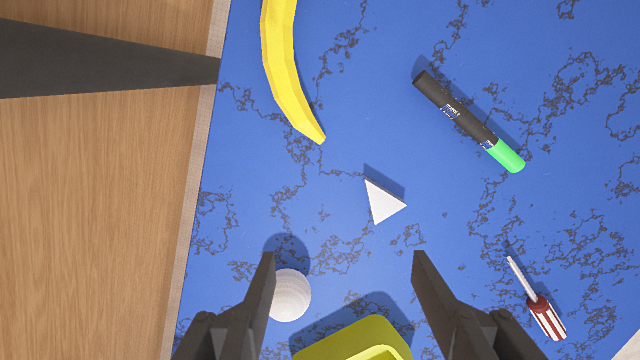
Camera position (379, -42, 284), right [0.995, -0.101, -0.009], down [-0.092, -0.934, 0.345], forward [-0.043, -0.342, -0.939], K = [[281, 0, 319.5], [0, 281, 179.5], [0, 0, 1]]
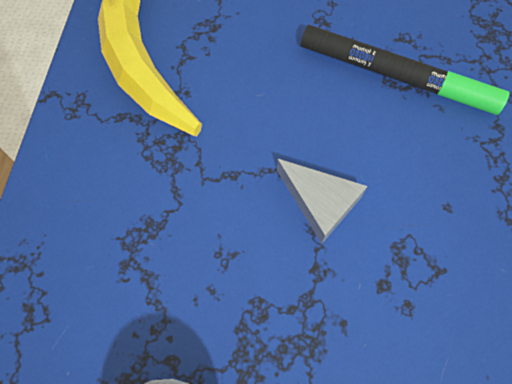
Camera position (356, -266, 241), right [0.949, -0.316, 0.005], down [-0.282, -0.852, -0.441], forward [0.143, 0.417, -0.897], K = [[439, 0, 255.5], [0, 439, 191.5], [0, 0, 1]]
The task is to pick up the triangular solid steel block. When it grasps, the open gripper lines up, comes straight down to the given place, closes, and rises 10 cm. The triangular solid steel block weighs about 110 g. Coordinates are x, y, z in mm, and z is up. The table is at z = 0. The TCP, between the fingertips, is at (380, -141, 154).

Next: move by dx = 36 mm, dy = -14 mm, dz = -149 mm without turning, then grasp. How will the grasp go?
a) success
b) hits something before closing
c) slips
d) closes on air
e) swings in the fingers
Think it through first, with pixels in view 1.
Open fingertips: (333, 186) and (404, 185)
Their height above the table: 5 mm
Way in: clear.
The fingers overlap it by 9 mm from their tips.
Width at the pads: 21 mm
Once gripped, the pads press on it about 20° from head-on.
Weight: about 110 g
Center of mass: (381, 201), 16 mm horizontally from the middle of where it's gripped
The pads can hold that.
Answer: a

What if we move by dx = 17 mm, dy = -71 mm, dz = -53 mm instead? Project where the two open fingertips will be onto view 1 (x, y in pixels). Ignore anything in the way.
(320, 295) and (413, 294)

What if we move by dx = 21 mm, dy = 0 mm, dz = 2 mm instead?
(313, 267) and (453, 266)

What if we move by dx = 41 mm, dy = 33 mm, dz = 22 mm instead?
(348, 229) and (523, 227)

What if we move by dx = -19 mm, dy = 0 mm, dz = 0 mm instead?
(241, 270) and (376, 268)

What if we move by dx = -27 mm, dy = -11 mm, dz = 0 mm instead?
(231, 287) and (363, 286)

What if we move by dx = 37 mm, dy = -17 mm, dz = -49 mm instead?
(338, 241) and (442, 239)

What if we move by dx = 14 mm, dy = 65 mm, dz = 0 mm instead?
(283, 152) and (443, 149)

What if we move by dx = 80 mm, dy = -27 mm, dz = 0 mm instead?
(419, 295) and (552, 294)
